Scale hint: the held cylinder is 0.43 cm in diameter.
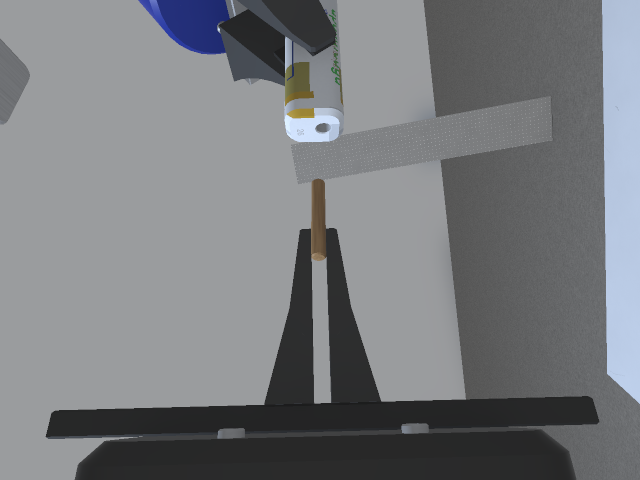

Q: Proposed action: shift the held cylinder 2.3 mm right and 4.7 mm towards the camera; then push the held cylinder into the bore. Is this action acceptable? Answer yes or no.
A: No. Tilt the held cylinder's back end 11.9° away from the camera, pivoting on its tip. Then make that move, and guide it straight in.
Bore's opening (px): (323, 128)
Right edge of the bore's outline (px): (331, 128)
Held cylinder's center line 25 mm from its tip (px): (318, 248)
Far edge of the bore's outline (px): (323, 133)
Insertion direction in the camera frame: [-0.03, -0.93, 0.36]
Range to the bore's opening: 12.9 cm
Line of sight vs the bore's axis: 52.8°
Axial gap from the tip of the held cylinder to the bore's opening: 17.1 mm
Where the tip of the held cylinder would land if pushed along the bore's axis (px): (316, 137)
